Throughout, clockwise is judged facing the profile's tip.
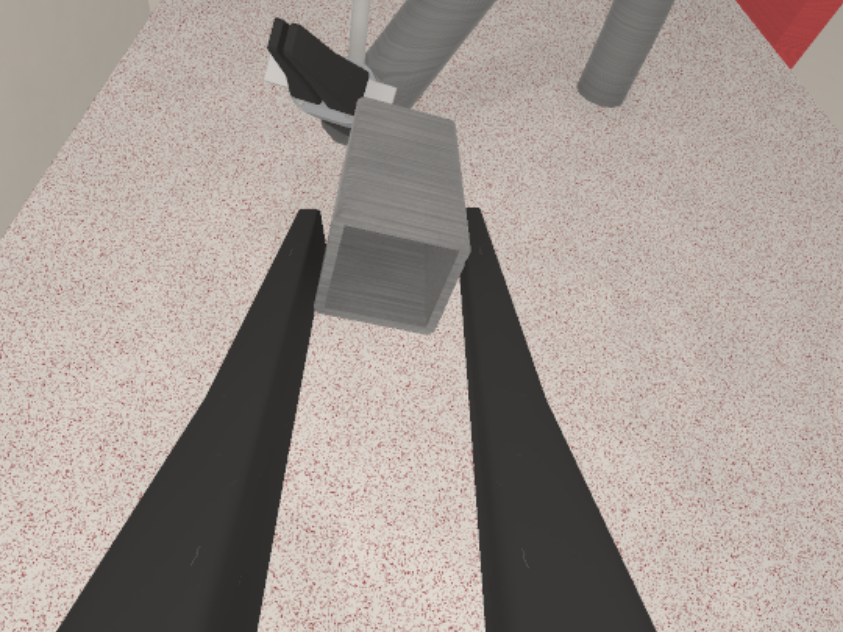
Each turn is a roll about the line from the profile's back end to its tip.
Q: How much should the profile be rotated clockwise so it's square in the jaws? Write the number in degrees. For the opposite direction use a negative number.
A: 17

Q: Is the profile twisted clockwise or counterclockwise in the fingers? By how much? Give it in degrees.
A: counterclockwise, 17°
